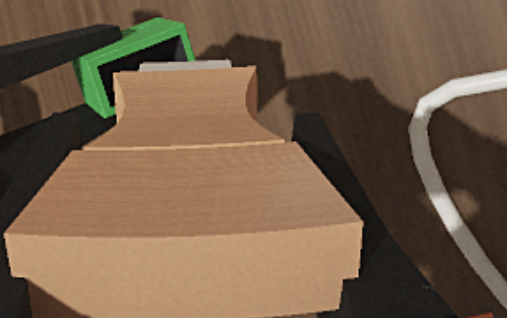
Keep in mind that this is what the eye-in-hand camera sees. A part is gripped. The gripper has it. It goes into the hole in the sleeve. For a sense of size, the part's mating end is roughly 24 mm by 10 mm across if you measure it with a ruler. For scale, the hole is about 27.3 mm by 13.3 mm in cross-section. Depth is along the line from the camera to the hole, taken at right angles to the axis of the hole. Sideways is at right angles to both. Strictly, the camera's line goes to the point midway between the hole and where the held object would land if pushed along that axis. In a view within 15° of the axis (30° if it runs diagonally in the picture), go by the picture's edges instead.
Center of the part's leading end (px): (185, 78)
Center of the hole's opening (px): (145, 70)
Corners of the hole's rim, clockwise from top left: (96, 66), (180, 34), (192, 74), (110, 107)
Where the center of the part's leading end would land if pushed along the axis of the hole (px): (161, 68)
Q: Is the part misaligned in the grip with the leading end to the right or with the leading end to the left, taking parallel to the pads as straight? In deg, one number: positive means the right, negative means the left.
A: 0
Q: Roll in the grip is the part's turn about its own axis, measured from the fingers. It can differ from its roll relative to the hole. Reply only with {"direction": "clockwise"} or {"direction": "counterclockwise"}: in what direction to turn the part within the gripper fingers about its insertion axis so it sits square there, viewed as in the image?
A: {"direction": "clockwise"}
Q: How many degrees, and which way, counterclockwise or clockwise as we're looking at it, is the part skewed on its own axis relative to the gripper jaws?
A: 3 degrees counterclockwise
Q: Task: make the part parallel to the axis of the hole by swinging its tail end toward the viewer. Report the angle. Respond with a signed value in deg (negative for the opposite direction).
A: -19
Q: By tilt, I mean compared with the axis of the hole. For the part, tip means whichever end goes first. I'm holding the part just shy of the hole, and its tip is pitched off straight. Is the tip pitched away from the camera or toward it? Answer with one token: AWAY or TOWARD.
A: AWAY
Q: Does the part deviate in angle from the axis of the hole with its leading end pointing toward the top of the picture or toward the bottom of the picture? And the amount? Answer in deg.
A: Up, 17°
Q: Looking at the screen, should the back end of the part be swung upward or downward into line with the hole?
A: upward
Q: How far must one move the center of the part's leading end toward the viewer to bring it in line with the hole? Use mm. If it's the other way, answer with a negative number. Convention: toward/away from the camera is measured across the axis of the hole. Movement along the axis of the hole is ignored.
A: 4.2
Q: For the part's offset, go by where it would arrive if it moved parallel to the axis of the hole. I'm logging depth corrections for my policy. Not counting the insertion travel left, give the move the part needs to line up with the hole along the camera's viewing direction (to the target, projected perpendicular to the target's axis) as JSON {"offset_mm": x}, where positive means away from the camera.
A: {"offset_mm": -4.2}
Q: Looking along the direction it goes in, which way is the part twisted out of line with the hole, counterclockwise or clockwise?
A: It's twisted 14° clockwise out of line.
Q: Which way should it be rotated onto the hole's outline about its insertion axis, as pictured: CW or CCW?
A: CCW
